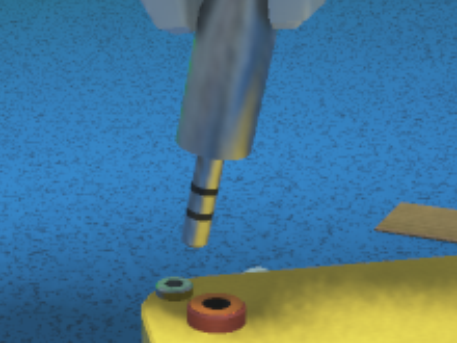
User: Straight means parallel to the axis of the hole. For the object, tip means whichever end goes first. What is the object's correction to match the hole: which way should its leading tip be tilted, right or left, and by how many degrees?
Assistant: Right, 11 degrees

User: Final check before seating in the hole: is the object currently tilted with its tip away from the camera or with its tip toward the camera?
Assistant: It is tilted with its tip 4° away from the camera.

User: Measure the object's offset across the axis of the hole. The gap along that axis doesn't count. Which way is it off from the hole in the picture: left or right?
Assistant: Left

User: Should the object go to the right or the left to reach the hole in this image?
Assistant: The right

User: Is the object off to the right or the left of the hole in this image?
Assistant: The left
